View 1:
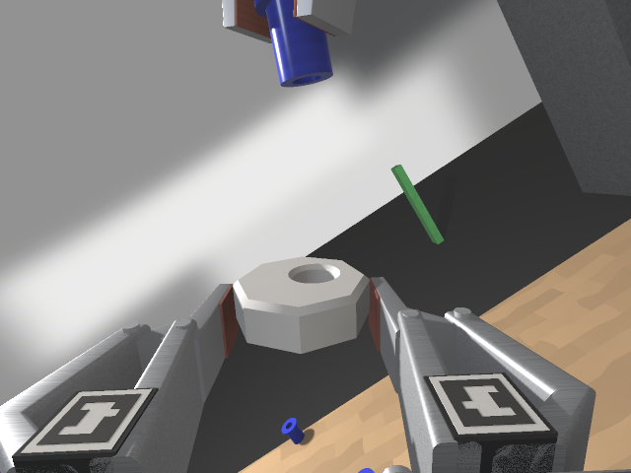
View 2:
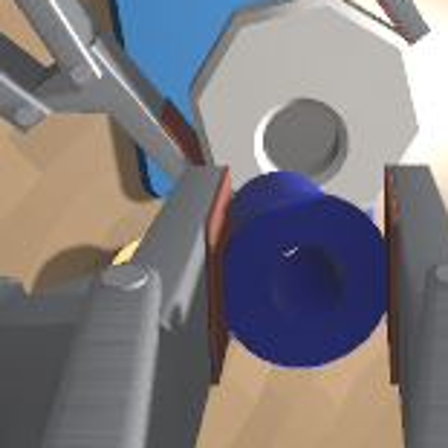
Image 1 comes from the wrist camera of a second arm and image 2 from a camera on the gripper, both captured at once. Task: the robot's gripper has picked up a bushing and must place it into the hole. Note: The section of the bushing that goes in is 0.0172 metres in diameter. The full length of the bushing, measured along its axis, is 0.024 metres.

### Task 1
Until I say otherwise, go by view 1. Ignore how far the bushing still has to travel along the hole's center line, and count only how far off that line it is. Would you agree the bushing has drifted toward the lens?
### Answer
Yes
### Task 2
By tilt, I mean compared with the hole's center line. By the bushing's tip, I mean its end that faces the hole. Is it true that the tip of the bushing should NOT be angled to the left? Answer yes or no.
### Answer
no
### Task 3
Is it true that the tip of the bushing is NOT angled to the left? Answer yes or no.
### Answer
yes
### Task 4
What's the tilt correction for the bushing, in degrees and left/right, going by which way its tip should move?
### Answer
8.3° left
